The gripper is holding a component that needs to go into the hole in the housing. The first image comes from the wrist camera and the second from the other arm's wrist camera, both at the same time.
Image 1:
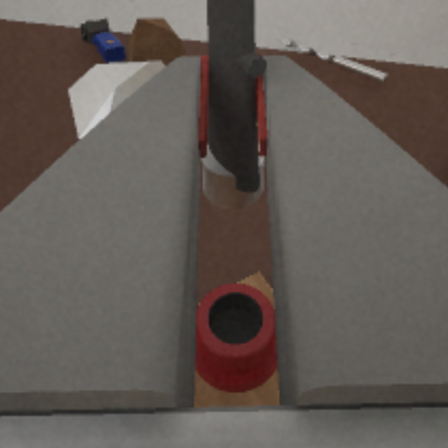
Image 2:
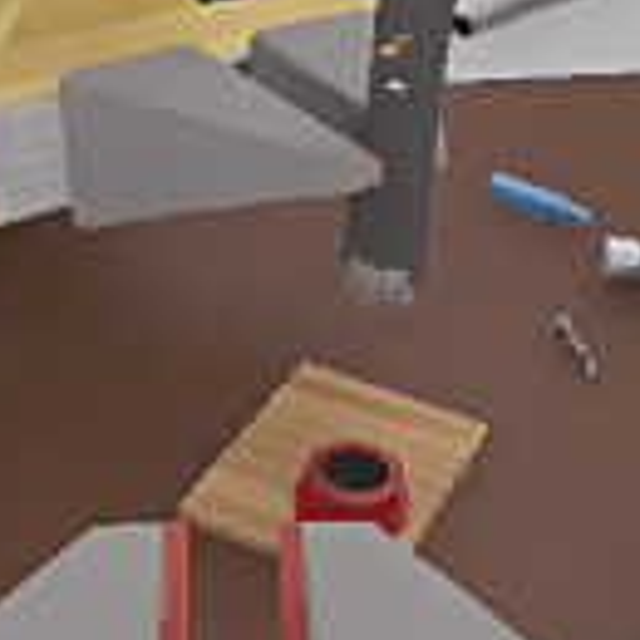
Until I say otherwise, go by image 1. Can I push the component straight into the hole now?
Yes. It's lined up and straight, so slide it straight in.
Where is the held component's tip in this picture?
(233, 188)
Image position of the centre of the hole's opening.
(235, 317)
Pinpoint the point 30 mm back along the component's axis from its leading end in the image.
(231, 59)
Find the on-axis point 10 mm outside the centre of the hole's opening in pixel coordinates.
(235, 289)
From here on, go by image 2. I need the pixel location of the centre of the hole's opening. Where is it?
(355, 470)
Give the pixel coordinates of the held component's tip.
(378, 294)
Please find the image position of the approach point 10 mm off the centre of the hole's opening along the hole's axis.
(361, 430)
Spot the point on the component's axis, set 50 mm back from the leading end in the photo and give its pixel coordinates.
(411, 39)
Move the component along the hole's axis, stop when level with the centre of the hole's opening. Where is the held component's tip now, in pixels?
(355, 470)
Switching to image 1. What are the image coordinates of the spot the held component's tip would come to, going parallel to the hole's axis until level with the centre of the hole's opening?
(235, 317)
